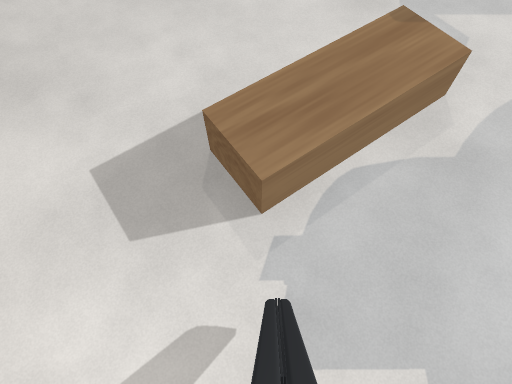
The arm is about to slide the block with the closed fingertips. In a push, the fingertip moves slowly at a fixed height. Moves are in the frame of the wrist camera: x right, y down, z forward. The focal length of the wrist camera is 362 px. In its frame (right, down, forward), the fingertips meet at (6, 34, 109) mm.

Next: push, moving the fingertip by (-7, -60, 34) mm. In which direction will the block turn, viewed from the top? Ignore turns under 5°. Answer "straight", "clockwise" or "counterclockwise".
clockwise
